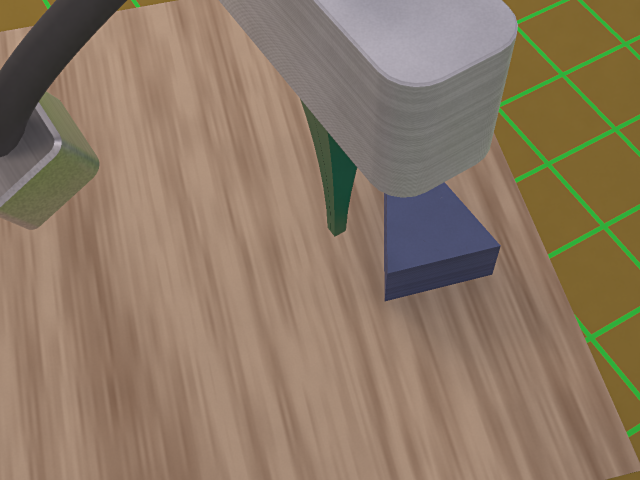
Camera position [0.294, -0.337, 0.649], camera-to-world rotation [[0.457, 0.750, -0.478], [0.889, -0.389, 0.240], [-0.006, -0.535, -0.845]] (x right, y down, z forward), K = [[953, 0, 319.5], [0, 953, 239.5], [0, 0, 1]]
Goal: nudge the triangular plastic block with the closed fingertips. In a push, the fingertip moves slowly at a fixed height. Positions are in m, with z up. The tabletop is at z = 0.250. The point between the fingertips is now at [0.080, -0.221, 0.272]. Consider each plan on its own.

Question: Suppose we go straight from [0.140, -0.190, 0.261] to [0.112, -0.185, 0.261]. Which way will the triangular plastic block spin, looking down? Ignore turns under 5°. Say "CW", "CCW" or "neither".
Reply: neither

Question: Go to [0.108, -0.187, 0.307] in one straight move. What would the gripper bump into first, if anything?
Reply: Nothing

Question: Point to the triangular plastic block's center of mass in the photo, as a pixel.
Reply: [421, 223]

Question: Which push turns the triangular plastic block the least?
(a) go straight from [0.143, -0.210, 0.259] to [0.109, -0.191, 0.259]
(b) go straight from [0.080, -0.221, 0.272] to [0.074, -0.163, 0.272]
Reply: (a)

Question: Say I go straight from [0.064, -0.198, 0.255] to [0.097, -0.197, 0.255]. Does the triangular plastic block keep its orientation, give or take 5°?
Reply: No.

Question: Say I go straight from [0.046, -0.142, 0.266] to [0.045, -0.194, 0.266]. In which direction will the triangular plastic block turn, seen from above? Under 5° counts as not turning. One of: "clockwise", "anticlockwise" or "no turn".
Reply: anticlockwise

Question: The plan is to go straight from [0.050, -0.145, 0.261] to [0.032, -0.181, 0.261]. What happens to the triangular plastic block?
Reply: It slides, and turns counterclockwise by about 15° (seen from above).

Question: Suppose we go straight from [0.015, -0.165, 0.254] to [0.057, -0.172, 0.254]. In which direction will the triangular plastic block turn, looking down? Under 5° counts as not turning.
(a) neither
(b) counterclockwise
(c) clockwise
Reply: a

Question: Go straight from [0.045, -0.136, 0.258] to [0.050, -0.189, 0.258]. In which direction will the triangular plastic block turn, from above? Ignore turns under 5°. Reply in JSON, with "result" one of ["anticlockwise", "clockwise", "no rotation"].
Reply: {"result": "anticlockwise"}

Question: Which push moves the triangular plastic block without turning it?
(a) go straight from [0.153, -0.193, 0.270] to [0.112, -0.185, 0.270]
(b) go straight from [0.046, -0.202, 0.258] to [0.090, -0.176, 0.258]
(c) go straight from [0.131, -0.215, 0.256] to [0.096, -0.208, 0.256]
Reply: (a)

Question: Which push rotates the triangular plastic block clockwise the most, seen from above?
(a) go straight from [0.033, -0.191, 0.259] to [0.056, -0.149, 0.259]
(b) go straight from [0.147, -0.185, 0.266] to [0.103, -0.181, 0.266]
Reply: (a)

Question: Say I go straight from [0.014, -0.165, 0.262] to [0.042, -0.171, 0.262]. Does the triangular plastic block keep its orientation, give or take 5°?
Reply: Yes

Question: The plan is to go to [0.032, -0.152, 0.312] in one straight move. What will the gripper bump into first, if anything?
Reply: Nothing

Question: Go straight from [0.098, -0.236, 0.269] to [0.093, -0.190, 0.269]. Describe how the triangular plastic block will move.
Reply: It slides, and turns counterclockwise by about 15° (seen from above).

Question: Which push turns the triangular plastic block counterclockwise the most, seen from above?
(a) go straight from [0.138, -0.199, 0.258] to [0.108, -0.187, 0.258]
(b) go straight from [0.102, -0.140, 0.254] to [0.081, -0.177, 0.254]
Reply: (b)
